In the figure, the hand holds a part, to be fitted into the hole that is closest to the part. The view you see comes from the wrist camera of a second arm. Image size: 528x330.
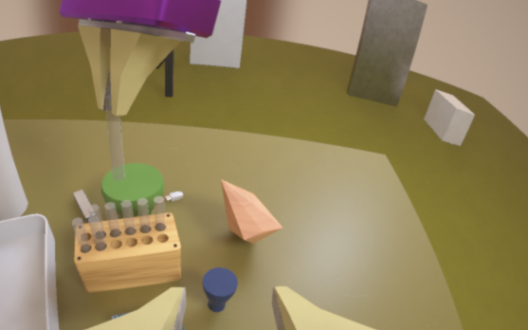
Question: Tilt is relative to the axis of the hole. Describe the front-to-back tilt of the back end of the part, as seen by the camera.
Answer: Leaning away from the camera
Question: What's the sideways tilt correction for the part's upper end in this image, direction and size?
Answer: Left, 2°
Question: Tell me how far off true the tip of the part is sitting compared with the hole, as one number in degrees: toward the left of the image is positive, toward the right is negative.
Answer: 2°
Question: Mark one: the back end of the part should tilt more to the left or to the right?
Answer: left
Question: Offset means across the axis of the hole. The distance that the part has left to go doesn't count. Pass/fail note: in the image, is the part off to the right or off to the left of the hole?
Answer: Off to the left
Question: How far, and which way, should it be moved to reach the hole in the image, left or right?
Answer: 2.5 mm right
